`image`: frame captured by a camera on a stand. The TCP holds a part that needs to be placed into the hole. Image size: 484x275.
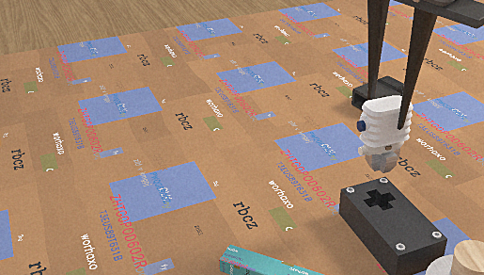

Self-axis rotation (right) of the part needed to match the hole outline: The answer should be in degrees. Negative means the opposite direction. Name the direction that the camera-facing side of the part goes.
2

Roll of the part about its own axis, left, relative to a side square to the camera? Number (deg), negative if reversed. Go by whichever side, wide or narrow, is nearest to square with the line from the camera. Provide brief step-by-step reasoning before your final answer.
Across its tip, its midline runs from (372, 169) to (389, 165)
Square to the camera, that would run from (370, 166) to (391, 168)
So it's rolled about 35° right
So: -35

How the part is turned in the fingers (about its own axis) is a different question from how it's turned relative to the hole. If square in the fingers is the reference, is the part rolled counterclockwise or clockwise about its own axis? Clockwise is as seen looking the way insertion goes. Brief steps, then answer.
Across its tip, its midline runs from (372, 169) to (389, 165)
Square in the fingers, that would run from (375, 171) to (387, 163)
So it's rolled about 22° clockwise
So: clockwise

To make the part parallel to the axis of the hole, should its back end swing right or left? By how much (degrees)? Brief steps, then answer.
Tip at (381, 167)
50 mm back along its center line: (387, 108)
If it were straight, that would be at (388, 110)
The difference has a component of 1.4 px left
At about 1.43 px/mm, that's 1.4 / 1.43 = 1.0 mm
Its back end leans asin(1.0 / 50) = 1° that way, so its tip points right
So: right, 1°

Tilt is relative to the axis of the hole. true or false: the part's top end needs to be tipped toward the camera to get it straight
true

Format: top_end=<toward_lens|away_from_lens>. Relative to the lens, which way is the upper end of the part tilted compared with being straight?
top_end=away_from_lens
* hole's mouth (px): (379, 199)
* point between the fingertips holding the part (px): (384, 120)
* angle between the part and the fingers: 5°
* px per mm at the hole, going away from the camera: 0.8
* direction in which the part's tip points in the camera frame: [0.00, 0.88, 0.47]
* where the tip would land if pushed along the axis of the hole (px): (377, 198)
